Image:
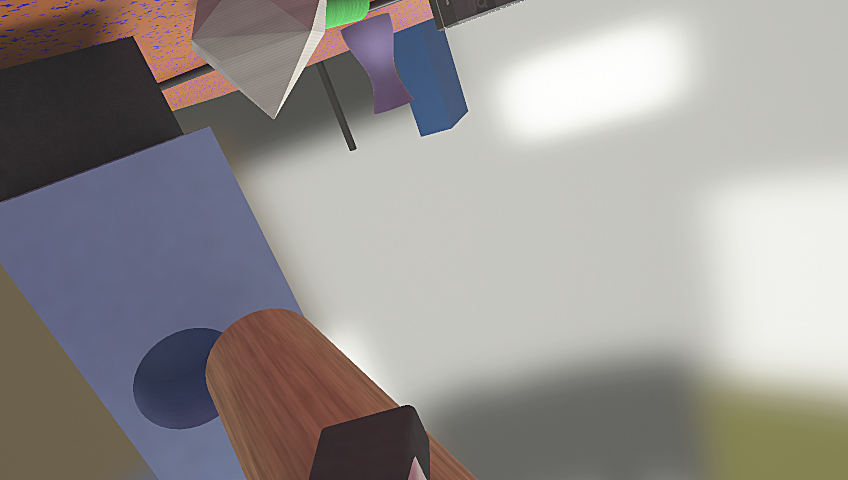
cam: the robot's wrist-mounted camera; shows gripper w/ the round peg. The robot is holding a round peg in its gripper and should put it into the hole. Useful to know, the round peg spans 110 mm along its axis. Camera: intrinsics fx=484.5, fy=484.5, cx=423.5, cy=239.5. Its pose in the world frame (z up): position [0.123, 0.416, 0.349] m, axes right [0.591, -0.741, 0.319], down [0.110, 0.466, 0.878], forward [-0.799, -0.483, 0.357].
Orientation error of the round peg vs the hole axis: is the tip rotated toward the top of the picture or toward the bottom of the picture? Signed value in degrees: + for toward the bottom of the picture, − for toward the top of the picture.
-5.1

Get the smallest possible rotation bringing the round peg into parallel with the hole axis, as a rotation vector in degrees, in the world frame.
[0, 4, -4]

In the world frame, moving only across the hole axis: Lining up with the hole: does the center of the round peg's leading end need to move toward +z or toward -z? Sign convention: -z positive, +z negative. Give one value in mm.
-4

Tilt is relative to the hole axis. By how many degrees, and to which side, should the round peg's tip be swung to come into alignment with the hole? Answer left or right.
2.6 degrees, left

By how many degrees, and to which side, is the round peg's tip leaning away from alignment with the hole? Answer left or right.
2.6 degrees, right

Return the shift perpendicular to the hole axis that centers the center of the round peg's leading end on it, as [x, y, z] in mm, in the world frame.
[0.0, 15.0, 4.2]

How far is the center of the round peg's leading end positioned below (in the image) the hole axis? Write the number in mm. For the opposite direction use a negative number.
-10

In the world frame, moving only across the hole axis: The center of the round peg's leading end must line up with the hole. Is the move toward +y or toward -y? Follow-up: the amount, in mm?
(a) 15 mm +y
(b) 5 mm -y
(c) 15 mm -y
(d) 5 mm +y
a

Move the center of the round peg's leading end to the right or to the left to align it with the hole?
Left

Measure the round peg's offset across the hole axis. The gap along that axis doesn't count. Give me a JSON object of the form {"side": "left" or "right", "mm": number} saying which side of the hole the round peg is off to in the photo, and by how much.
{"side": "right", "mm": 12}
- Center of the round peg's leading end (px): (267, 363)
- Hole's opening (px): (192, 378)
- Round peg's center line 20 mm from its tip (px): (295, 402)
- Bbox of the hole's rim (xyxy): [133, 327, 245, 429]
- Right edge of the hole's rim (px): (245, 366)
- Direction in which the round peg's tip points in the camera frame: [-0.55, -0.20, 0.81]
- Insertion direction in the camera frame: [-0.59, -0.11, 0.80]
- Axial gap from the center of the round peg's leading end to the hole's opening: 25 mm
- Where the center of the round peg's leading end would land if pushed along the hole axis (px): (237, 334)
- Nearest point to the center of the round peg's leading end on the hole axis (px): (216, 416)
